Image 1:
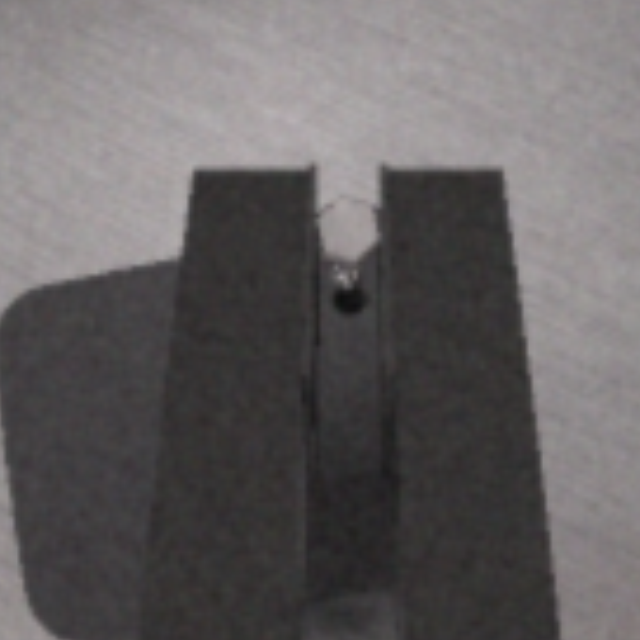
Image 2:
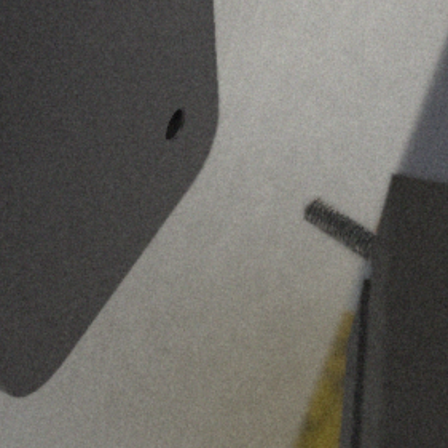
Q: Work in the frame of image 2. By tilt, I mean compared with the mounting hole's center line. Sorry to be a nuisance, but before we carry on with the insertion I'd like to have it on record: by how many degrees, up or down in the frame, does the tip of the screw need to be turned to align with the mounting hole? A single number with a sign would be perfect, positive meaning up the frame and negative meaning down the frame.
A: -9°
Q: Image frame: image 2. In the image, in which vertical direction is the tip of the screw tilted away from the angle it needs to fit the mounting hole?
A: Up
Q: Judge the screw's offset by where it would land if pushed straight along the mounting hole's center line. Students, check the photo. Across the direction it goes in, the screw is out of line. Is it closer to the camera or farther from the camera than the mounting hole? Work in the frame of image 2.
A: Closer
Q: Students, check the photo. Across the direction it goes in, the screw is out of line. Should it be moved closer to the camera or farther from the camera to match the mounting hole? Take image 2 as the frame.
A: Farther
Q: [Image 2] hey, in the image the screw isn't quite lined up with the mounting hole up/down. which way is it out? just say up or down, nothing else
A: down
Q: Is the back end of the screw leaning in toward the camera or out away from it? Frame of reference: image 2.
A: toward
